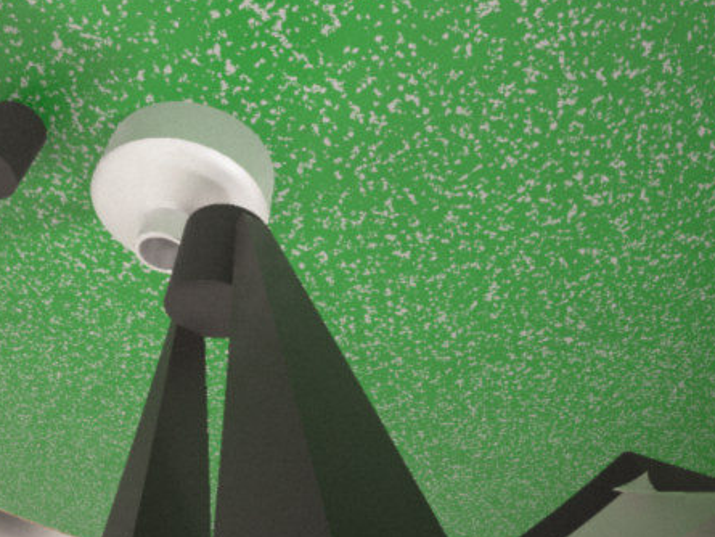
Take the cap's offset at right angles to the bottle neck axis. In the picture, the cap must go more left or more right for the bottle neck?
More left
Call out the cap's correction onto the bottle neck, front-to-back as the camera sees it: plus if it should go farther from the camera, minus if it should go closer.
+18.5 mm
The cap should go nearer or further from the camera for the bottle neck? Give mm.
Further, 18.5 mm.
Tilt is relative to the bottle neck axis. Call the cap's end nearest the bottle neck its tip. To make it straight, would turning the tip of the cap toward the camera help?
Yes
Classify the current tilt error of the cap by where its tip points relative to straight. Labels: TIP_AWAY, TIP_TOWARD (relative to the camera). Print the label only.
TIP_AWAY
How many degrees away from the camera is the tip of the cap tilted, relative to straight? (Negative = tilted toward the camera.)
2°
